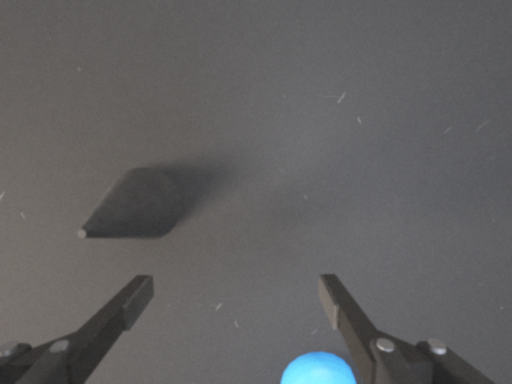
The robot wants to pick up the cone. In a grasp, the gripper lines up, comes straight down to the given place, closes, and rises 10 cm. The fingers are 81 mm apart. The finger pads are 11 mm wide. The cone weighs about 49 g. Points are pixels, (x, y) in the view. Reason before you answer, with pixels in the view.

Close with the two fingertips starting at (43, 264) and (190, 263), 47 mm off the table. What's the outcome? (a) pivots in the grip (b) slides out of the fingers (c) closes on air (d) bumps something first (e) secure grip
Way in: clear.
Between the pads: nothing. They close 9 mm to the side of it.
Answer: c
